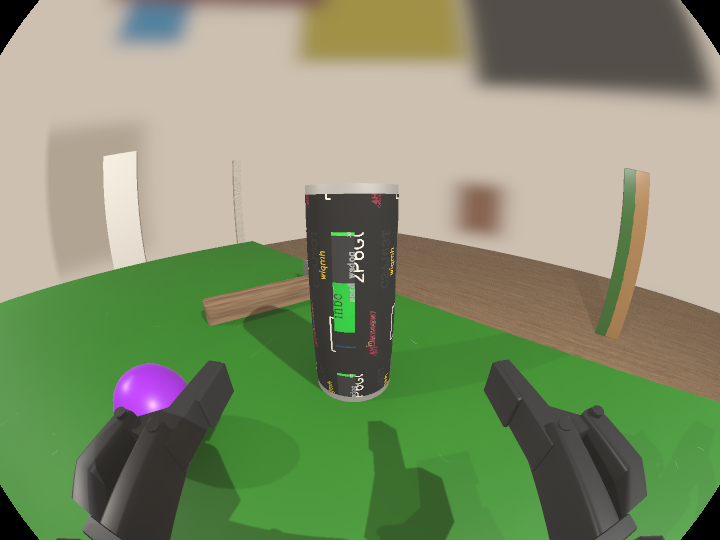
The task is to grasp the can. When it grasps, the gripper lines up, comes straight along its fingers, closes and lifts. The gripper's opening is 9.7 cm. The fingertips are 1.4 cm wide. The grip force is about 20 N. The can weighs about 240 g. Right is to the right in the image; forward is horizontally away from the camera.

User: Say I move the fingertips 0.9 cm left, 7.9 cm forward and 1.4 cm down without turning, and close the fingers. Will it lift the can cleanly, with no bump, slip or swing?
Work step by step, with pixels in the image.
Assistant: Open fingertips: (271, 315) and (420, 316)
Their height above the table: 5.3 cm
Way in: clear.
The fingers overlap it by 2.3 cm from their tips.
Width at the pads: 5.1 cm
Once gripped, the pads press on it about 10° from head-on.
Weight: about 240 g
Center of mass: (352, 294)
The pads can hold that.
Answer: Yes

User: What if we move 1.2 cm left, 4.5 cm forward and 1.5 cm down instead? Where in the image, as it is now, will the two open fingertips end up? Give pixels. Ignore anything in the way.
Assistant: (249, 344) and (427, 346)

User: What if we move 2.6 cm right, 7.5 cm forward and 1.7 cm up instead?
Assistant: (320, 272) and (478, 272)
